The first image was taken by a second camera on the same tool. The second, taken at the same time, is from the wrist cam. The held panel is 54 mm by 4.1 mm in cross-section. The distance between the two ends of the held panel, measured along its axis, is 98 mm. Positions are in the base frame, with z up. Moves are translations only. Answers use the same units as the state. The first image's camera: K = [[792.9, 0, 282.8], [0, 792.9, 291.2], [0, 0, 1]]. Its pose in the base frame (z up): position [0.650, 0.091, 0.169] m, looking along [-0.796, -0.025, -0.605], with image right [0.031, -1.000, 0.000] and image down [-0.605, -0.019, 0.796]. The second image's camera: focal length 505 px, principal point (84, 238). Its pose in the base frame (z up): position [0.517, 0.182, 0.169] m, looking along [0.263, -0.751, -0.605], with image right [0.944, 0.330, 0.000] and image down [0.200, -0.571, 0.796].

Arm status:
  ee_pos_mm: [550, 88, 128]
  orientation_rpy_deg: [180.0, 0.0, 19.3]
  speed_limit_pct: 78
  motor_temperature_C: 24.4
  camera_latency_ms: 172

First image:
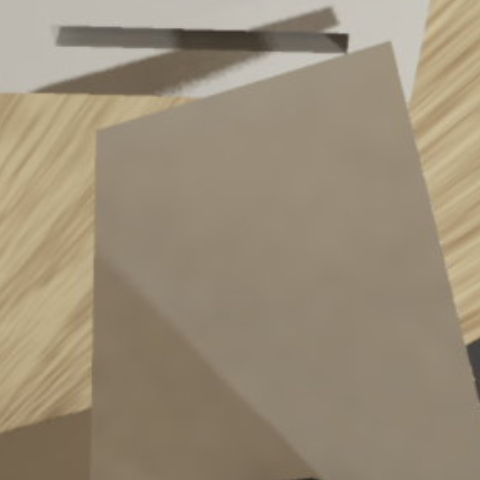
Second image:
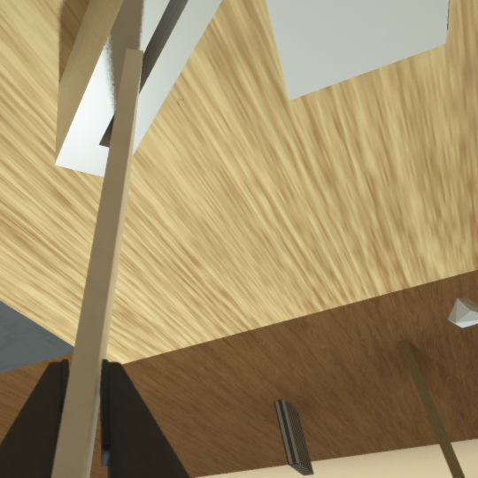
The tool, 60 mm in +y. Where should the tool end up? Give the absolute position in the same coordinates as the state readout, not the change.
[550, 148, 128]

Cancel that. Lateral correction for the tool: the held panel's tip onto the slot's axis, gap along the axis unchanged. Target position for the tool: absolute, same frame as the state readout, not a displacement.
[551, 96, 128]

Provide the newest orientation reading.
[180.0, 0.0, 19.3]
